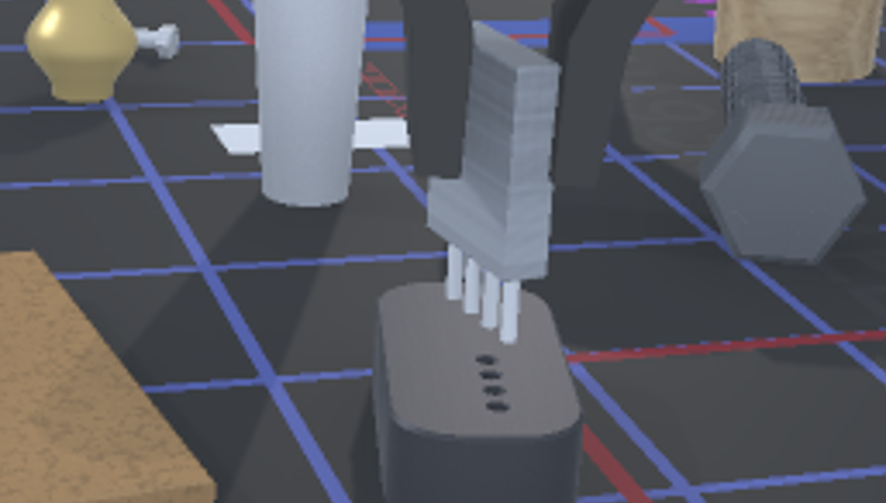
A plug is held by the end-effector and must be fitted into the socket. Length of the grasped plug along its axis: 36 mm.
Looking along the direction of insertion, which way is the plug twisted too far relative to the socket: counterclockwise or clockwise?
counterclockwise

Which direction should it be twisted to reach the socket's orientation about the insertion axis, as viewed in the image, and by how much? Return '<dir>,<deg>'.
clockwise,22.2

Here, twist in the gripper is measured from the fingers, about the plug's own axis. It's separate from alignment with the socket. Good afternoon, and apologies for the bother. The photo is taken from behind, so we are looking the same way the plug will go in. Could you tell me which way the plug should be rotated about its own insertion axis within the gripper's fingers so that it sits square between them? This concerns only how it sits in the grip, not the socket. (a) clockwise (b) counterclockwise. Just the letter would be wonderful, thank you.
a

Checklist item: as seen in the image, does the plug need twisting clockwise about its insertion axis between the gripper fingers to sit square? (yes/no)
Yes

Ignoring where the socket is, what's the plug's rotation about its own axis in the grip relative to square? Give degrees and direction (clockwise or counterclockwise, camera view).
22.2° counterclockwise

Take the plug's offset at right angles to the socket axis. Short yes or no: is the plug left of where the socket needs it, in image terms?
Yes

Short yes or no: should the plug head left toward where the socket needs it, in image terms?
No

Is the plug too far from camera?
No

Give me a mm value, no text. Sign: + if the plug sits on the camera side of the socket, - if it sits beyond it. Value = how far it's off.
4.6
